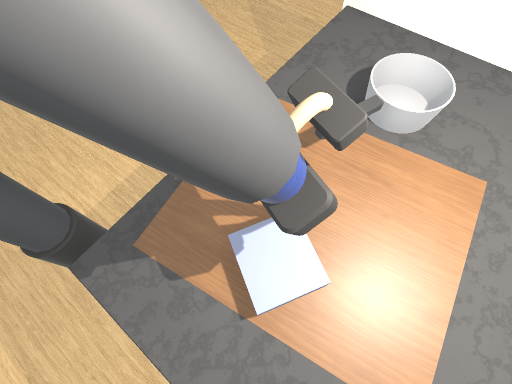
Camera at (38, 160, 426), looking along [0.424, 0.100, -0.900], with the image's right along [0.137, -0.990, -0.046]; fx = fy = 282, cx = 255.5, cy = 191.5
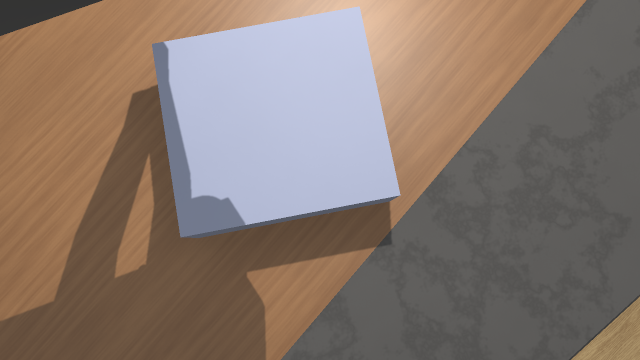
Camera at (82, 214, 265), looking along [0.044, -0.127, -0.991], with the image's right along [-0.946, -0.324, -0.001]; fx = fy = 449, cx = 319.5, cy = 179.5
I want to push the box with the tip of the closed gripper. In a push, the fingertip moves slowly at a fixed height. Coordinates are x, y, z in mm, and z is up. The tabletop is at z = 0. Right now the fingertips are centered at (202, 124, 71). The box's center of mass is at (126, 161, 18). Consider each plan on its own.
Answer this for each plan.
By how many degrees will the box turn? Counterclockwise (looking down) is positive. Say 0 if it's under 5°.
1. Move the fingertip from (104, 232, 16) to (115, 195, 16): 0
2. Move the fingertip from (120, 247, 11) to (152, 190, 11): -24
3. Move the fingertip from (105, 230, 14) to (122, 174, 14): 0
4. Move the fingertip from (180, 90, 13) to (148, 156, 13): 16
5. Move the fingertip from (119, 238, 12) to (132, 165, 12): -6
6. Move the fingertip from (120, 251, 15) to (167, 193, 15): -32
